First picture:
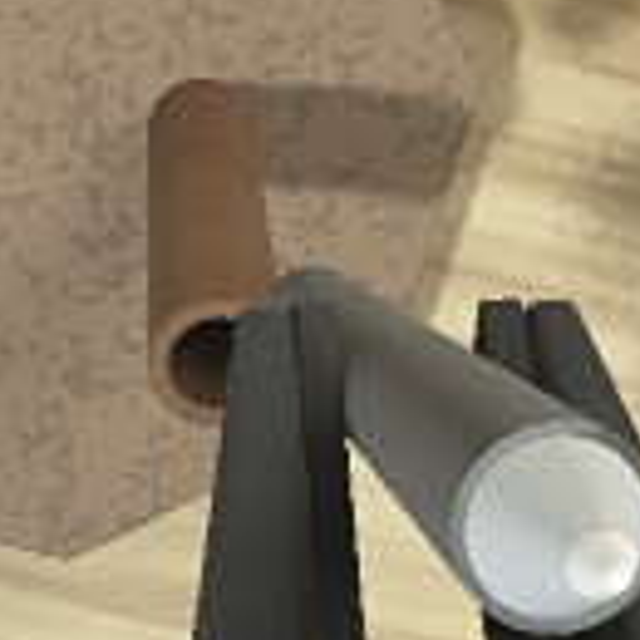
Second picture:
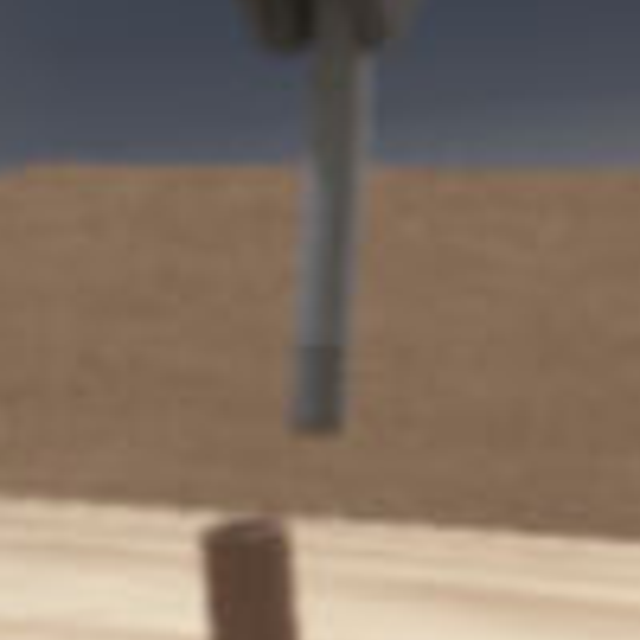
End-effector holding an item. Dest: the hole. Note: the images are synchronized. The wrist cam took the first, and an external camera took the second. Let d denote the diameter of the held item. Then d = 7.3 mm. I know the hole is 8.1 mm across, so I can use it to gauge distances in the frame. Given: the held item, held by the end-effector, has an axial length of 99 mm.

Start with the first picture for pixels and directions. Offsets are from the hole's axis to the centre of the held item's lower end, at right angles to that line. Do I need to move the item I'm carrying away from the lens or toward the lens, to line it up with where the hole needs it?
I need to move it away from the lens.

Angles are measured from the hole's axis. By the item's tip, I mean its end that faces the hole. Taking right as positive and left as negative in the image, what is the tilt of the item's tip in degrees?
-3°

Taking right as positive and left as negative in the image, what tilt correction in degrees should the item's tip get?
3°

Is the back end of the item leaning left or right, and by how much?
Right, 3°

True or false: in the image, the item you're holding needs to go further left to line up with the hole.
True

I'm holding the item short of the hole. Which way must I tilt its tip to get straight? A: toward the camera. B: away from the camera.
A

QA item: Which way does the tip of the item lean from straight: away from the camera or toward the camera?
The tip leans 18° away from the camera.

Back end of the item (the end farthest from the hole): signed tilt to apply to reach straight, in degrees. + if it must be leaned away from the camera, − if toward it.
18°
